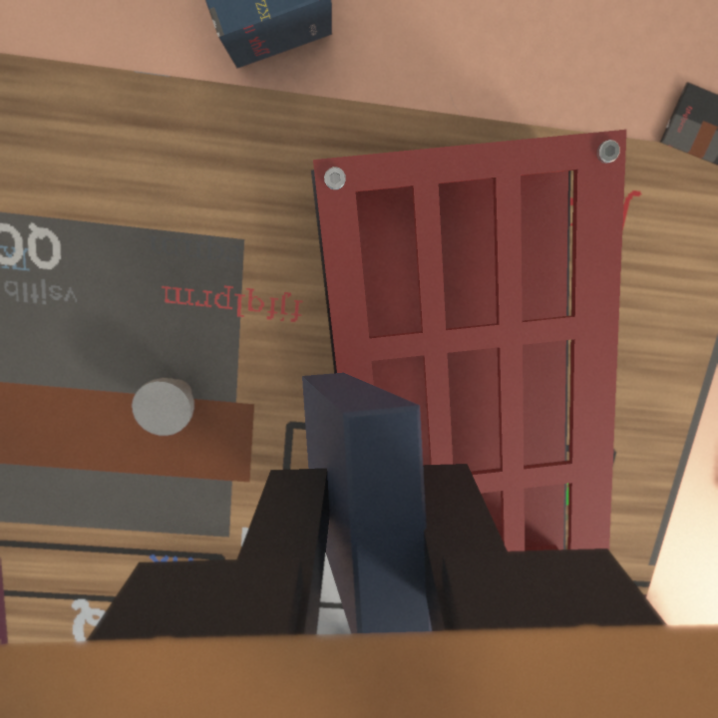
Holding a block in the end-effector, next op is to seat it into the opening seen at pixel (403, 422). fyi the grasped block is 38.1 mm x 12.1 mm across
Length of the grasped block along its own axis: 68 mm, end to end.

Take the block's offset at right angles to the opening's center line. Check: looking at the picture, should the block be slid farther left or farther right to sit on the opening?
Farther right

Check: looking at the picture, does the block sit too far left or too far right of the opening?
Too far left

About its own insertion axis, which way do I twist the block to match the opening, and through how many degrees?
Counterclockwise, through 3 degrees.

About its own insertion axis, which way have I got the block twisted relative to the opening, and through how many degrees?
Clockwise, through 3 degrees.

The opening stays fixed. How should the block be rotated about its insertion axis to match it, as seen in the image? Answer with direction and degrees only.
counterclockwise 3 degrees

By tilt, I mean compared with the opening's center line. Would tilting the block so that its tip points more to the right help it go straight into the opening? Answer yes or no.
yes

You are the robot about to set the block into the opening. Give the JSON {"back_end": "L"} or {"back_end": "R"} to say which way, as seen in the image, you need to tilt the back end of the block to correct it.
{"back_end": "L"}

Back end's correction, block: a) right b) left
b

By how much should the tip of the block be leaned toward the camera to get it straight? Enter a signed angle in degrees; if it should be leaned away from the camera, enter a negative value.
10°

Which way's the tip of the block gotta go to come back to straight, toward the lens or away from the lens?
Toward
